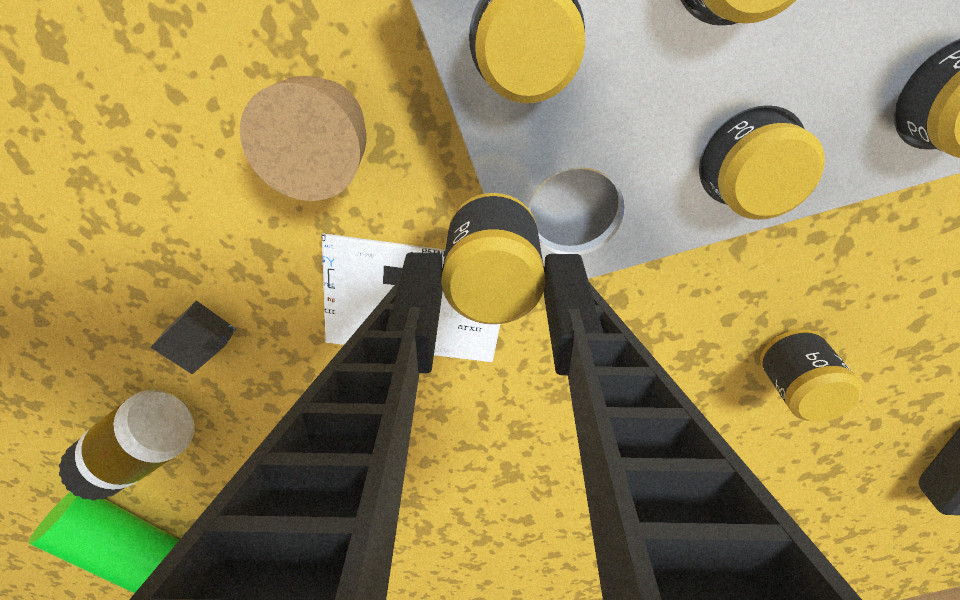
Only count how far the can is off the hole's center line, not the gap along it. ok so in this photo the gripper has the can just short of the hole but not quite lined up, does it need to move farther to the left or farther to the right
farther to the right
